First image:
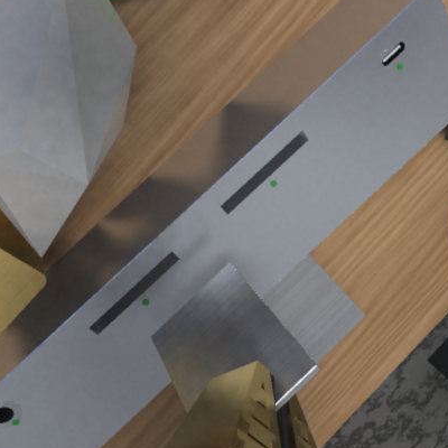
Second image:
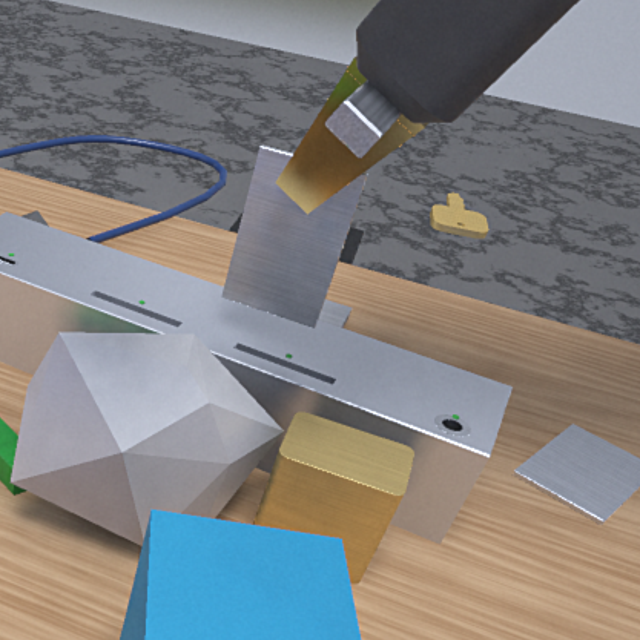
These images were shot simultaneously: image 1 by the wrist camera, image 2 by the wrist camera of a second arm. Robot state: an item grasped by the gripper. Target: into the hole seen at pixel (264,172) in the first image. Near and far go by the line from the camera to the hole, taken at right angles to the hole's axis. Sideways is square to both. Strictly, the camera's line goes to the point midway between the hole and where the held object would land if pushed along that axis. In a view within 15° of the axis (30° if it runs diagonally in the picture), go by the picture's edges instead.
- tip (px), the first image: (192, 300)
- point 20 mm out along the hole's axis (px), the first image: (297, 197)
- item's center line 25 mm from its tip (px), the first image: (227, 355)
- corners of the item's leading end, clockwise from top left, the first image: (150, 336), (229, 261), (233, 265), (155, 339)
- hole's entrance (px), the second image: (135, 308)
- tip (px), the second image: (267, 311)
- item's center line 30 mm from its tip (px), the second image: (295, 217)
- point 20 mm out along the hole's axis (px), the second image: (146, 251)
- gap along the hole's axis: 9.9 mm
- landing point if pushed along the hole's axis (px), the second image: (259, 339)
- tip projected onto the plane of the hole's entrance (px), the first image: (182, 283)
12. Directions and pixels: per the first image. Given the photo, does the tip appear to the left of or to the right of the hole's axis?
left
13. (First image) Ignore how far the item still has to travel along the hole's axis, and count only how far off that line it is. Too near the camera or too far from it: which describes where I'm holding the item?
Too far from it.
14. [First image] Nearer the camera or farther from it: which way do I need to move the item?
Nearer the camera.
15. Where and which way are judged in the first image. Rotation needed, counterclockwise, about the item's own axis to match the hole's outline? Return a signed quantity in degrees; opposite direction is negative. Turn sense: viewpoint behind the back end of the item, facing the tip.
0.0
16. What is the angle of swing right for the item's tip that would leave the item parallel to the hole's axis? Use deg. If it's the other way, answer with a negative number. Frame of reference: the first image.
0.8
